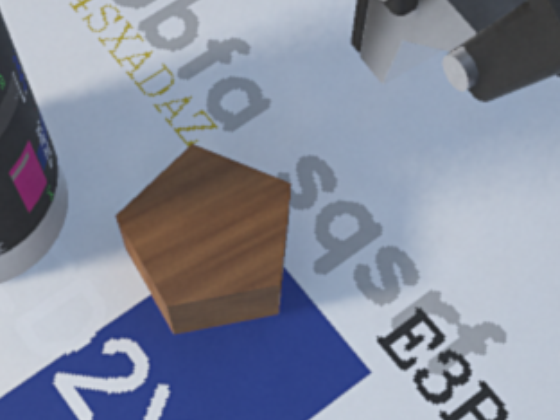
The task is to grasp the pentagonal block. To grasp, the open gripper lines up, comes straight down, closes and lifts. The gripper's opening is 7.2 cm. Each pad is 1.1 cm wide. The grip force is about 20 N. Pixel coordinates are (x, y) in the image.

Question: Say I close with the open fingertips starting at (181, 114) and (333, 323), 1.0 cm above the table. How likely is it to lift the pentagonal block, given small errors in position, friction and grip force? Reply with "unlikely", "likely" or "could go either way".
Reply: could go either way
